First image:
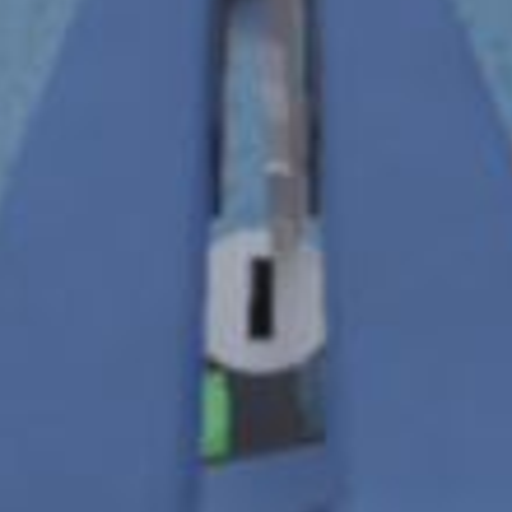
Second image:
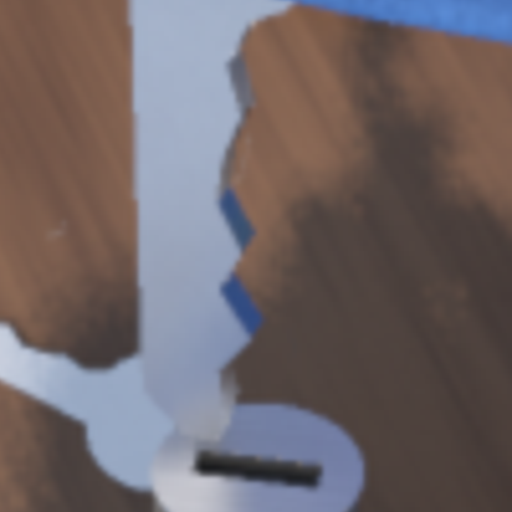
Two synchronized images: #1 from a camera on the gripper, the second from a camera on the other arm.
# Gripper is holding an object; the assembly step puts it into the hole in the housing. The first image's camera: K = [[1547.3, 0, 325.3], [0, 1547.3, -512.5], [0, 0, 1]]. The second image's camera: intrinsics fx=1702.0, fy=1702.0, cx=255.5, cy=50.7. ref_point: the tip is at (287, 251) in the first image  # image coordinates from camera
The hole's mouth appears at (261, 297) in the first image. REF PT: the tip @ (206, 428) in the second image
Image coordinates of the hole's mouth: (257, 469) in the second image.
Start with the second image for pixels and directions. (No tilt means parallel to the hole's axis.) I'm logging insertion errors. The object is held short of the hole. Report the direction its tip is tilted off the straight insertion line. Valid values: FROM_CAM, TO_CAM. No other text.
FROM_CAM

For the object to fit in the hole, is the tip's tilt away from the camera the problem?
Yes

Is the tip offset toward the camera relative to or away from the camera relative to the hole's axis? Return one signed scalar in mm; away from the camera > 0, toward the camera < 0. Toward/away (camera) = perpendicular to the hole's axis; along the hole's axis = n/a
3.3

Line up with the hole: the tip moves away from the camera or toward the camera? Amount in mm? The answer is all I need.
3.3 mm toward

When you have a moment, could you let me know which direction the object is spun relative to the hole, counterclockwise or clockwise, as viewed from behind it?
Clockwise

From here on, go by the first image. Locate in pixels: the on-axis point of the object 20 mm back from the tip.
(278, 107)

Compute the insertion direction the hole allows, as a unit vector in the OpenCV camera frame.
[-0.02, 0.89, 0.45]

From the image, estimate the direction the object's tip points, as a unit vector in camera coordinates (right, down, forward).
[0.03, 0.88, 0.47]

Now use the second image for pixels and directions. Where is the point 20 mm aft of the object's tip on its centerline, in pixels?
(204, 187)

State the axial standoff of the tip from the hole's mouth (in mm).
1.0

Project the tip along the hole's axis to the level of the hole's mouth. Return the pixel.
(206, 440)

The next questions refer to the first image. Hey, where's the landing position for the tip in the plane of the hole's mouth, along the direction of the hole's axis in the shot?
(287, 258)

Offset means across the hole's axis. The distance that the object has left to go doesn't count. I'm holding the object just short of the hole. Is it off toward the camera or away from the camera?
It's off away from the camera.

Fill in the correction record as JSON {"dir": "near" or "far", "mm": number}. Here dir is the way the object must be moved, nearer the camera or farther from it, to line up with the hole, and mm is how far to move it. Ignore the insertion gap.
{"dir": "near", "mm": 4.1}
